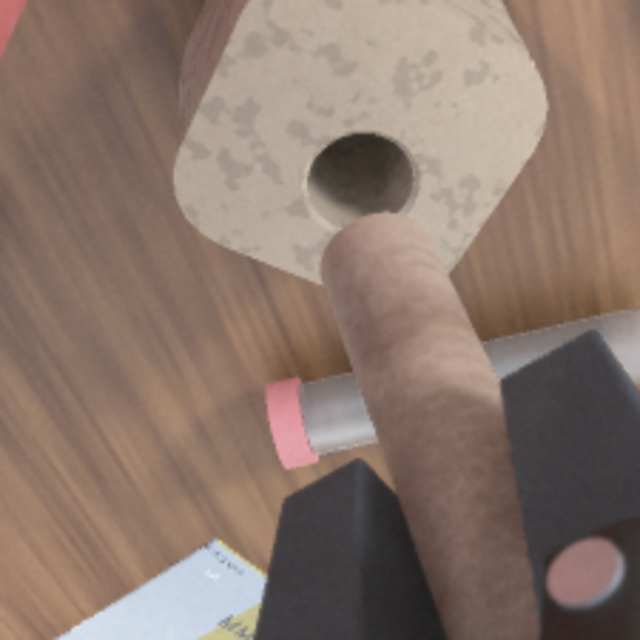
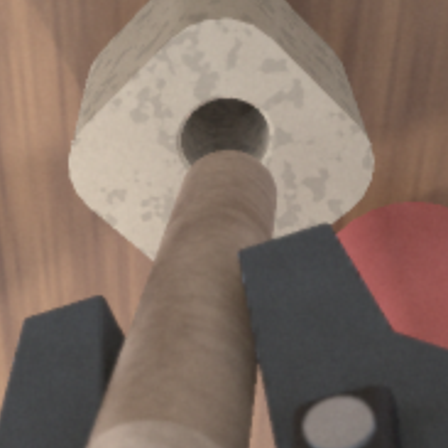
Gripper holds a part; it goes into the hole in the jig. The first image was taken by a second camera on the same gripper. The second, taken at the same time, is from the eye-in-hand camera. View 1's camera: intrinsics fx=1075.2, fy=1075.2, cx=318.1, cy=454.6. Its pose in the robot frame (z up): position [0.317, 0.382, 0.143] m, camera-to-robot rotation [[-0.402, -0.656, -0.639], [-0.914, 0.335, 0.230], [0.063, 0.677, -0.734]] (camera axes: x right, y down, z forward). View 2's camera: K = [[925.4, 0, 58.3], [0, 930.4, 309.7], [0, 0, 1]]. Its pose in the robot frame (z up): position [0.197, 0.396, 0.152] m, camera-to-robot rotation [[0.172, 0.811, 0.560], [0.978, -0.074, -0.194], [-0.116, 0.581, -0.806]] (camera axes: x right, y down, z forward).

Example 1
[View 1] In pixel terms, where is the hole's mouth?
(360, 185)

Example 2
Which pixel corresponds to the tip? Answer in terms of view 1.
(373, 254)

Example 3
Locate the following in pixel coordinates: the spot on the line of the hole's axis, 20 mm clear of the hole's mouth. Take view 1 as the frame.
(378, 281)

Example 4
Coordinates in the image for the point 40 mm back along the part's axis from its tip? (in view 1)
(494, 544)

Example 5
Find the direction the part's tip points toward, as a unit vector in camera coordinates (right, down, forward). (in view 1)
[-0.21, -0.72, 0.66]

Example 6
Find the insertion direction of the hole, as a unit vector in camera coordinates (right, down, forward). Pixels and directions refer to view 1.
[-0.06, -0.68, 0.73]

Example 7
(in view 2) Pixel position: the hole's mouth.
(225, 141)

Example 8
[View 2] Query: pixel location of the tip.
(229, 192)

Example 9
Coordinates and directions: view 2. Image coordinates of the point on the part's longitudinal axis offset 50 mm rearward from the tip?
(177, 414)

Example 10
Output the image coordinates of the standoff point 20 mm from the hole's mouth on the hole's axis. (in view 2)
(230, 211)

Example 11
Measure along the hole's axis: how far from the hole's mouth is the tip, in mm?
15.0 mm

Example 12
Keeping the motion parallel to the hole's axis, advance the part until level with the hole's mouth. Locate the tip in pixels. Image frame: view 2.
(225, 141)

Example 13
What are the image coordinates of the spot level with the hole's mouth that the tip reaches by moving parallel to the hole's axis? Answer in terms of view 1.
(360, 185)

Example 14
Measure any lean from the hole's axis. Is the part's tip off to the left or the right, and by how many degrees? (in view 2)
The right, 6°

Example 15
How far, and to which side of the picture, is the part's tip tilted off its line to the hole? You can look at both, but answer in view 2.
6° to the right

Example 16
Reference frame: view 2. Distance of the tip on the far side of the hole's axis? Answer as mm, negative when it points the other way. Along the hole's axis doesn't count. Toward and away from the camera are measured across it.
0.1

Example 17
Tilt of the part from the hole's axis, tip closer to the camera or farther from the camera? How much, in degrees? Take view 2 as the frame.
farther, 8 degrees

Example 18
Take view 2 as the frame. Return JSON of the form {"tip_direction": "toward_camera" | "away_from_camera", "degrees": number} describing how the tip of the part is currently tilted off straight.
{"tip_direction": "away_from_camera", "degrees": 8}
